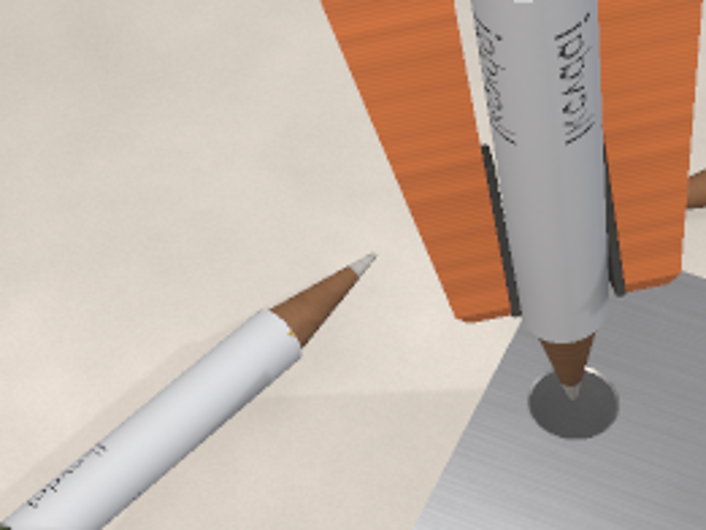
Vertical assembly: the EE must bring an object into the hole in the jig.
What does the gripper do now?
Tilt the object's rear end 6° right and 10° farther from the camera, pivoting on its leading end. Shift the object 1 mm closer to the camera. Then slide it straight in.
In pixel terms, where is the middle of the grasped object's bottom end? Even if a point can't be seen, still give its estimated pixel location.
[572, 396]
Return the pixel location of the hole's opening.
[573, 401]
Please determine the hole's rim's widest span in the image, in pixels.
87 px
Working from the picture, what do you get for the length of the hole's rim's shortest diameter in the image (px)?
70 px
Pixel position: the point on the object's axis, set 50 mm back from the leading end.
[554, 203]
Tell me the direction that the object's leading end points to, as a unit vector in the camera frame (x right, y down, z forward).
[0.13, 0.41, 0.90]
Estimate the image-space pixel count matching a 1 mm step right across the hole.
6.6
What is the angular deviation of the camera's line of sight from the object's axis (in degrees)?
27°
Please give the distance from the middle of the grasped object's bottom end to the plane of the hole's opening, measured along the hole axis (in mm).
0 mm
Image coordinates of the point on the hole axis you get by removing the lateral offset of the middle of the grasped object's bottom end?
[573, 400]
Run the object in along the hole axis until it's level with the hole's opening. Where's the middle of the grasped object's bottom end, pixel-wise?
[572, 397]
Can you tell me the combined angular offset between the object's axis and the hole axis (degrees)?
11°
